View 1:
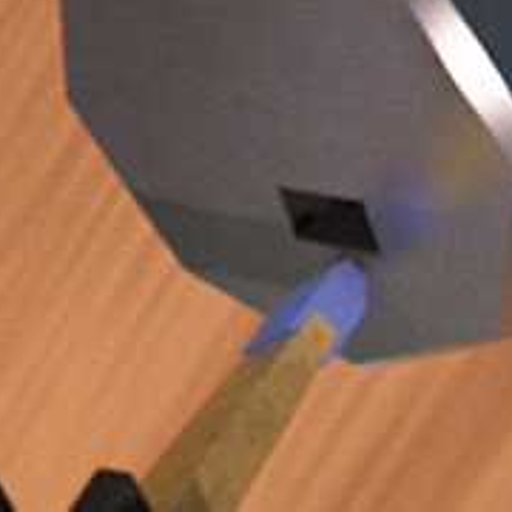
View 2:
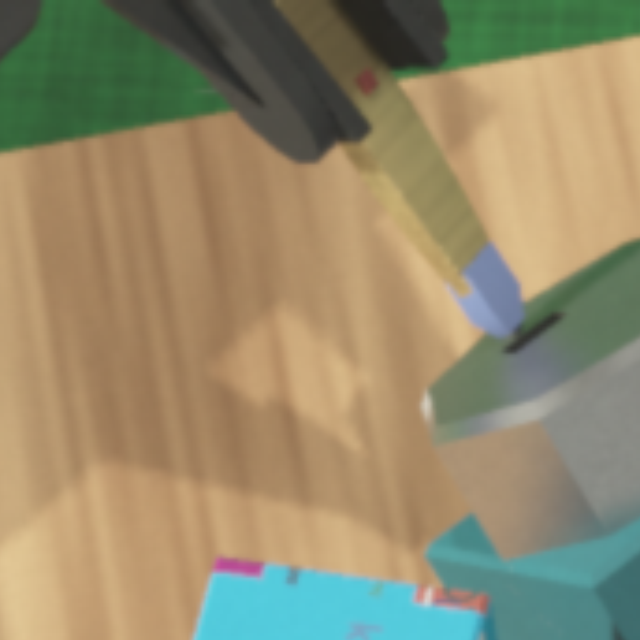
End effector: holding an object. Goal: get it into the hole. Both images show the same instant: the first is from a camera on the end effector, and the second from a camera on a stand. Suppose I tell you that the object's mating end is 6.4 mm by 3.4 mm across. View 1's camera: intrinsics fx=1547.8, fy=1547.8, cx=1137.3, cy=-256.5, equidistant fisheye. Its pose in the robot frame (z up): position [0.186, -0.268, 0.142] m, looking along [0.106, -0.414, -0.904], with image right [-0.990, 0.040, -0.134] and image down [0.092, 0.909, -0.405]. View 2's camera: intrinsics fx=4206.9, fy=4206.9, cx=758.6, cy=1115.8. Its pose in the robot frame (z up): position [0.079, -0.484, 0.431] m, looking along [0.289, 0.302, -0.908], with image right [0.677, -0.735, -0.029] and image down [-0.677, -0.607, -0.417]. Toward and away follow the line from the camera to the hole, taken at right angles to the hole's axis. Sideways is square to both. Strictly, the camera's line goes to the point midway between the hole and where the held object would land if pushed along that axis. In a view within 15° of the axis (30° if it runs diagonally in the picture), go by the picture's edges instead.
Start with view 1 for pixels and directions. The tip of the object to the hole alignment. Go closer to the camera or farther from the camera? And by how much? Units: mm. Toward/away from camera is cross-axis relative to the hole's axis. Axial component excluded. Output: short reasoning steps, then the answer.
View 1: tip at [344, 273], hole at [328, 220]
View 2: tip at [512, 328], hole at [533, 332]
Let g be the gap along the axis, d the offset away from view 1's camera, and s the offset to the right in view 1
s ≈ 3.1 mm
In view 1 it looks 1.9 mm out along the axis: 0.8 g + 0.6 d - 0.01 s = 1.9
In view 2 it looks 1.7 mm out along the axis: 0.97 g + 0.22 d + 0.12 s = 1.7
Solving: g = 0.9 mm, d = 2.0 mm
=> 2.0 mm closer
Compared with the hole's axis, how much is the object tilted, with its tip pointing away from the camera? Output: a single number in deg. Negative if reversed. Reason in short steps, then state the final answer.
Tip at [344, 273]
20 mm back along its center line: [194, 483]
If it were straight, that would be at [181, 471]
The difference has a component of 0.3 px farther from the camera
At about 6.94 px/mm, that's 0.3 / 6.94 = 0.0 mm
Its back end leans asin(0.0 / 20) = 0° that way
=> 0
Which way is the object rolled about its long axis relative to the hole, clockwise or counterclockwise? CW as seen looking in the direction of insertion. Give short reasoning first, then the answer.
Across its tip, its midline runs from [336, 264] to [353, 283]
Matched to the hole, that would run from [340, 264] to [348, 283]
So it's rolled about 30° counterclockwise
=> Counterclockwise
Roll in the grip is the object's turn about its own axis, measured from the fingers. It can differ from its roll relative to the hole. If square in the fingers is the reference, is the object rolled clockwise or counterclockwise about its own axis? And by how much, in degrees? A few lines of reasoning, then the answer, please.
Across its tip, its midline runs from [336, 264] to [353, 283]
Square in the fingers, that would run from [340, 264] to [348, 283]
So it's rolled about 30° counterclockwise
=> 30 degrees counterclockwise
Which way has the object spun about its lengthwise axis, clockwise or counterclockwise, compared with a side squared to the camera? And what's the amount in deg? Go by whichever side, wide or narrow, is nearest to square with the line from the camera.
15 degrees clockwise
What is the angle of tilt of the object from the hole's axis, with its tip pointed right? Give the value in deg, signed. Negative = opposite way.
-3
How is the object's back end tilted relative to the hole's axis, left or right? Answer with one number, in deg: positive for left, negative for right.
-3
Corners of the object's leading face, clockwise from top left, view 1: [323, 271], [348, 257], [366, 276], [340, 289]
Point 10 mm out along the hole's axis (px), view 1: [247, 312]
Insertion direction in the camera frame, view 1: [0.13, -0.34, 0.93]
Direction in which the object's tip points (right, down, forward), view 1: [0.10, -0.38, 0.92]
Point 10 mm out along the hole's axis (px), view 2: [486, 253]
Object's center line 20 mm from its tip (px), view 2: [408, 172]
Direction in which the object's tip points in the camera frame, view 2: [0.53, 0.75, 0.40]
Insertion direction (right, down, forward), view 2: [0.48, 0.76, 0.42]
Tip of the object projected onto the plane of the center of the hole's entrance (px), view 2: [516, 334]
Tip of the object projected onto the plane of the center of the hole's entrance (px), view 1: [351, 266]
